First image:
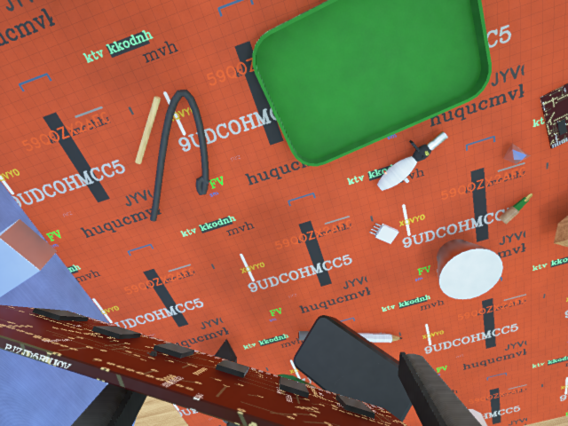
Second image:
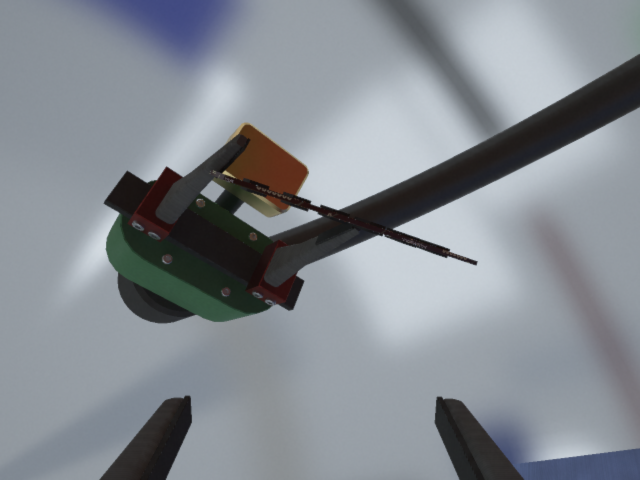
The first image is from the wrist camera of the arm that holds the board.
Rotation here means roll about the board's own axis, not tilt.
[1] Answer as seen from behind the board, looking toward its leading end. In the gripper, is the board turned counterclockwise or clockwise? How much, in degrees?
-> clockwise, 16 degrees
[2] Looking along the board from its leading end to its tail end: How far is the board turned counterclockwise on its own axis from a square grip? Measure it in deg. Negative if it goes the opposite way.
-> +16
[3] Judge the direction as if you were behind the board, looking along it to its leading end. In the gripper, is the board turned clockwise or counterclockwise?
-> clockwise
